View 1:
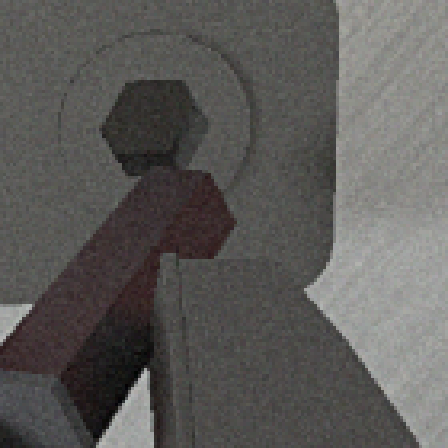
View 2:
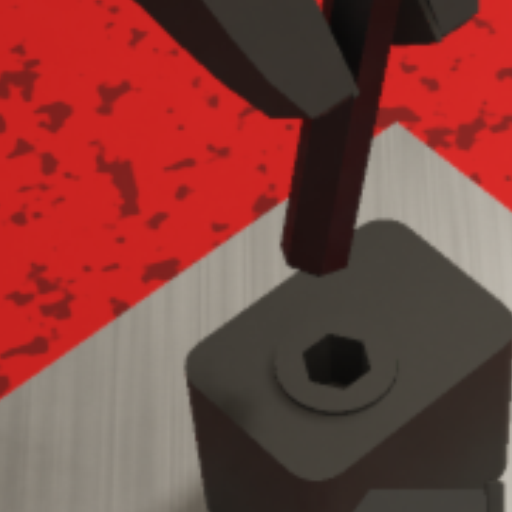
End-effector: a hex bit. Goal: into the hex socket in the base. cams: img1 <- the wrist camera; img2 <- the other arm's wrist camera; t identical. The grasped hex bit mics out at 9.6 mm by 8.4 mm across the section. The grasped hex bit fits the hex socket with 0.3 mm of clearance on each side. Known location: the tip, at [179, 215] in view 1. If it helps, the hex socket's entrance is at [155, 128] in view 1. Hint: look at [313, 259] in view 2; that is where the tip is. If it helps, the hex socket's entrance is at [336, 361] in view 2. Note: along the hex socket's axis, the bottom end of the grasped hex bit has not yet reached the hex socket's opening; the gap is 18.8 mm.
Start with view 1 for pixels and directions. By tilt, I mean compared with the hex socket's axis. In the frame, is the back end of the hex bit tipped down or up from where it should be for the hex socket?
down

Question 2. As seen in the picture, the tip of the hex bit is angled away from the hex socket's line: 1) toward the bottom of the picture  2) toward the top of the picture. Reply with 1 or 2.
2

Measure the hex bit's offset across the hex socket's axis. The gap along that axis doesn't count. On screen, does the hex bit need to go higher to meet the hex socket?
Yes

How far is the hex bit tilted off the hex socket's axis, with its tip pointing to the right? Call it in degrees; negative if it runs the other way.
20
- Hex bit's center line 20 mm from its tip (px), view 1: [118, 299]
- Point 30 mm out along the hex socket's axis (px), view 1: [199, 198]
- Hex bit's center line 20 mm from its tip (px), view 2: [337, 129]
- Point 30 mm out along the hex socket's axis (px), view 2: [329, 220]
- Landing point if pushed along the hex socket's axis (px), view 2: [318, 345]
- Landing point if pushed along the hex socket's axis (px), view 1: [154, 170]

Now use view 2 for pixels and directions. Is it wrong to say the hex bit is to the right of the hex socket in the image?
Yes

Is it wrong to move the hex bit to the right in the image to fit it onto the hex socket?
No
